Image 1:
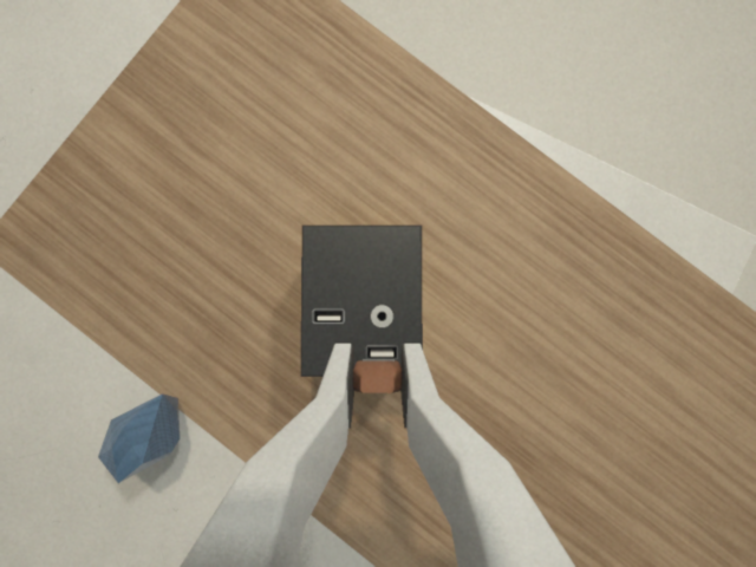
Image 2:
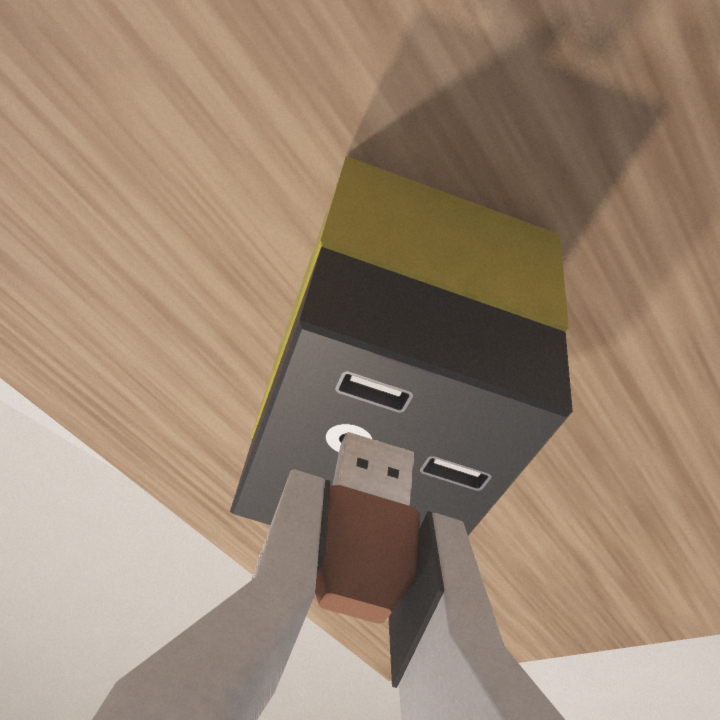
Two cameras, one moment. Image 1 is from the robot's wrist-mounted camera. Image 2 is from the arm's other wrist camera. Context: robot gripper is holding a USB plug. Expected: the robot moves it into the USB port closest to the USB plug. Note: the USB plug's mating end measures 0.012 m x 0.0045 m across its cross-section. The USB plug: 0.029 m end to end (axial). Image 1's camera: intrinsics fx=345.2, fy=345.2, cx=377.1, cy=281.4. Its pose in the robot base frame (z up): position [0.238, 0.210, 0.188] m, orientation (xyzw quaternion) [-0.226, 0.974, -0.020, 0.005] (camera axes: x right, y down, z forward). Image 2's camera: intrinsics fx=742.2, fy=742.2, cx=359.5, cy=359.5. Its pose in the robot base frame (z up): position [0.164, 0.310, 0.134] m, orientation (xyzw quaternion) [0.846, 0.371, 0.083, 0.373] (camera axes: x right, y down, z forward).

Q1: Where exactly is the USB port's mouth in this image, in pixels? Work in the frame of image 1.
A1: (382, 352)

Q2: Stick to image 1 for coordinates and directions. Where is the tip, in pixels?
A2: (378, 364)

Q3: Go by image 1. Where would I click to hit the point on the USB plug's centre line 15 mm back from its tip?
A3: (377, 373)

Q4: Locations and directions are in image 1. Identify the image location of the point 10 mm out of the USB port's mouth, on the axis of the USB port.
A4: (382, 356)

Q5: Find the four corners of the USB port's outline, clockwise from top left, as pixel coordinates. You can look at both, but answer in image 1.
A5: (367, 346), (396, 346), (396, 358), (367, 358)

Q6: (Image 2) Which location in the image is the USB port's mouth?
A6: (374, 392)

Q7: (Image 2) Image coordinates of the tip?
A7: (377, 448)

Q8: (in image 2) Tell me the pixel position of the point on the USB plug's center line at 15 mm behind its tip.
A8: (366, 524)

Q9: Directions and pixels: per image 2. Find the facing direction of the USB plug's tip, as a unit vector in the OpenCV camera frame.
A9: [0.12, -0.69, 0.71]

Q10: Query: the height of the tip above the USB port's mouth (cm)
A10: 1.45 cm

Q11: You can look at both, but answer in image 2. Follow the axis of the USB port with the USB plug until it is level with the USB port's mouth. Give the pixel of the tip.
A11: (386, 386)

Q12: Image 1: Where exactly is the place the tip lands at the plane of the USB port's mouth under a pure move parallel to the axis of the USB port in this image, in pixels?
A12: (378, 358)

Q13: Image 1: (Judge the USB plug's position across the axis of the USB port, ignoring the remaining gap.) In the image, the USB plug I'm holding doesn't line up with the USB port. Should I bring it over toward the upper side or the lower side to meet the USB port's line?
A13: upper

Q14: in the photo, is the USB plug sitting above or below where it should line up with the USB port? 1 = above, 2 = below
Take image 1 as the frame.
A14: 2

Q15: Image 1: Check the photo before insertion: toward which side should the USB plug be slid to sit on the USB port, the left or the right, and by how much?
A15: The right, 1.7 mm

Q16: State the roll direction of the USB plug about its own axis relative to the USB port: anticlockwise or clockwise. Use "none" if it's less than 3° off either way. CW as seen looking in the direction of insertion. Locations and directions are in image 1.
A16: none

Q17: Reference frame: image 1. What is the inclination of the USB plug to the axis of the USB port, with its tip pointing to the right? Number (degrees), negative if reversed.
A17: 0.7
